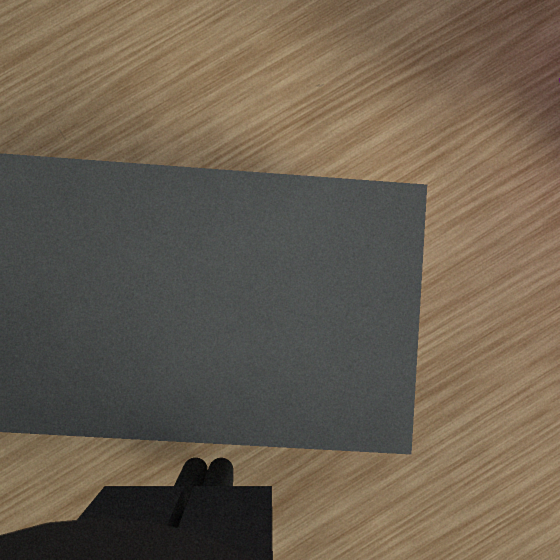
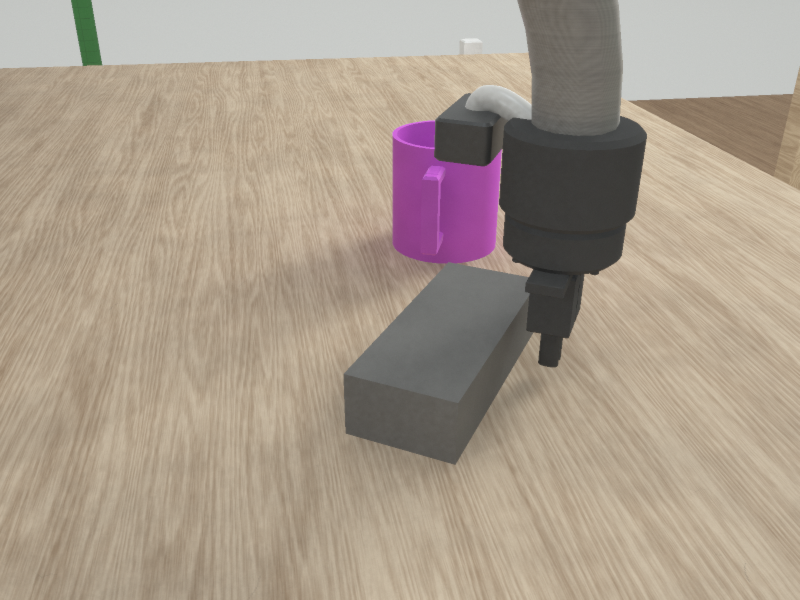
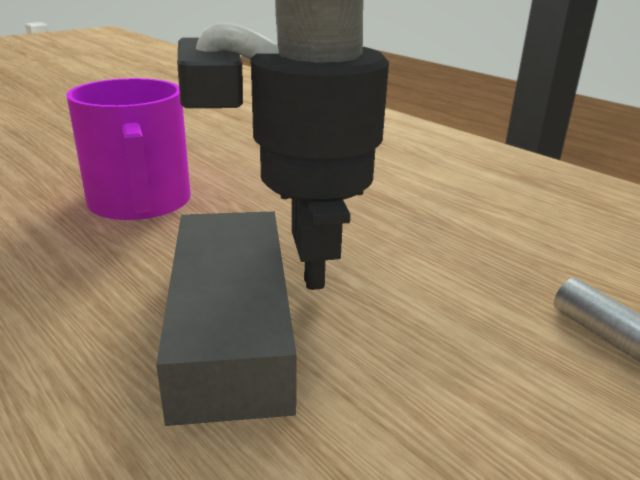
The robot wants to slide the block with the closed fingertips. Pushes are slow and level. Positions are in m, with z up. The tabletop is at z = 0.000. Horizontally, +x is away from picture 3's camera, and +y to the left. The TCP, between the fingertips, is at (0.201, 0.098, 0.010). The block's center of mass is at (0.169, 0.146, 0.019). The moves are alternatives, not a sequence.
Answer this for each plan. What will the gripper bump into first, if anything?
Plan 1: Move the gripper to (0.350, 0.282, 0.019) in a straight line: The block
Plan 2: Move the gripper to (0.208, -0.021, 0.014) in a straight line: Nothing
